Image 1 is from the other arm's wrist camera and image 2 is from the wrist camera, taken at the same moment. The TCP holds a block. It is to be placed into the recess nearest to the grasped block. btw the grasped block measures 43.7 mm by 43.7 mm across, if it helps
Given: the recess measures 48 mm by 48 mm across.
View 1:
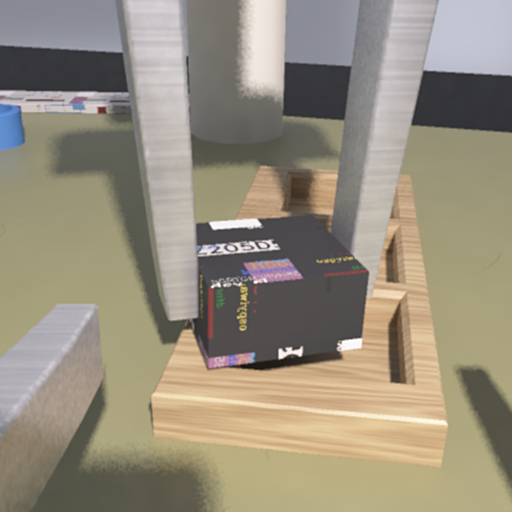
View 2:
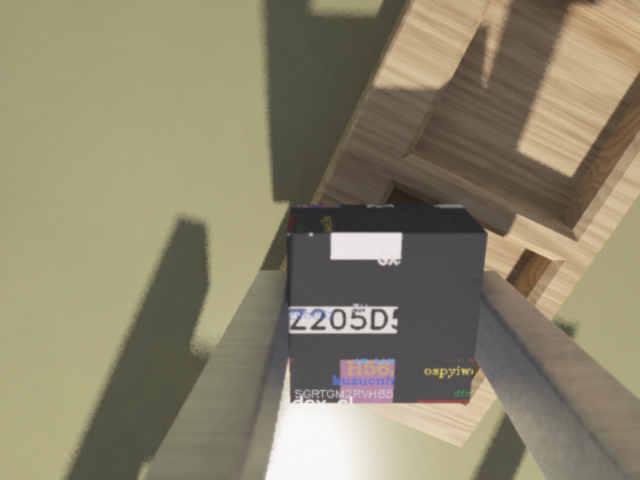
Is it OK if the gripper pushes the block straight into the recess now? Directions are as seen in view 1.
Not yet. Turn the block 25 degrees clockwise, as seen from its tail end. Move the block 17.5 mm right. Then guide it straight in.
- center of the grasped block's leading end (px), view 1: (264, 319)
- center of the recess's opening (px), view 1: (322, 325)
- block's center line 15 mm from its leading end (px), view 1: (266, 274)
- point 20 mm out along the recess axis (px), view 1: (326, 265)
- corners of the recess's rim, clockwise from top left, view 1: (255, 282), (401, 294), (407, 379), (228, 363)
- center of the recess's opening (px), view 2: (431, 301)
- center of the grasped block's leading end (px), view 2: (373, 282)
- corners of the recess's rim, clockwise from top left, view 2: (394, 188), (555, 263), (464, 398), (316, 337)
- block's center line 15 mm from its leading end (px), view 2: (379, 306)
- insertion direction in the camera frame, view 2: [0.03, -0.35, 0.94]
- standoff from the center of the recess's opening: 1.2 mm
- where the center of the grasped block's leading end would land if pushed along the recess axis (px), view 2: (373, 280)
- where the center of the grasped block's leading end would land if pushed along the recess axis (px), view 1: (264, 322)
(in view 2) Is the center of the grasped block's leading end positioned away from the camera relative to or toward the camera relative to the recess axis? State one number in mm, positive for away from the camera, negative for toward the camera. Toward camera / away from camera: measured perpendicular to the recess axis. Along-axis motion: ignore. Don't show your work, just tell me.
-10.6
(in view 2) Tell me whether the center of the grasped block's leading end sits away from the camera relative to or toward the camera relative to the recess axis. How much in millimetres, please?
toward, 10.6 mm
